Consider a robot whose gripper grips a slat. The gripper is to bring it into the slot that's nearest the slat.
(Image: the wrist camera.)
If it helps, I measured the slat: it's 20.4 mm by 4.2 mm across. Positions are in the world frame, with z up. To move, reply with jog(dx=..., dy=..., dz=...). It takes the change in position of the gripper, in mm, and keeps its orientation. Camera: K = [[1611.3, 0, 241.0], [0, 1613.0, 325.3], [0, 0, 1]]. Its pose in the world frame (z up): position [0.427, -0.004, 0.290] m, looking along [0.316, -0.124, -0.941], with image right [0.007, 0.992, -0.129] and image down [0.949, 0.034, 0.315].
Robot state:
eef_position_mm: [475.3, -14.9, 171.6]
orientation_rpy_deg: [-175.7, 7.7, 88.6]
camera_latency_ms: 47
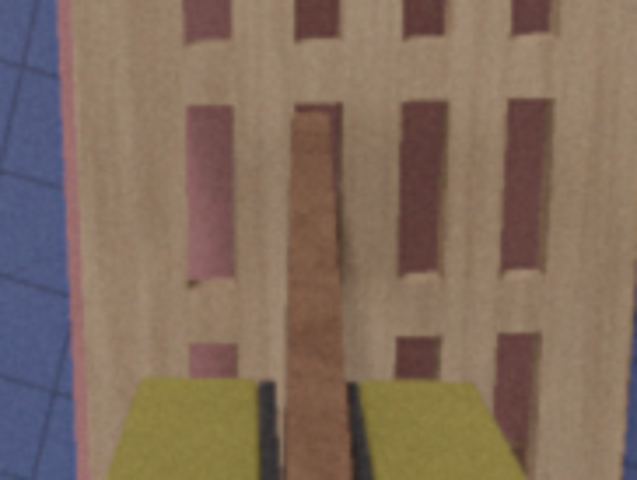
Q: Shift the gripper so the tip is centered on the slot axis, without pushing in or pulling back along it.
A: jog(dx=0.2, dy=1.4, dz=-0.3)
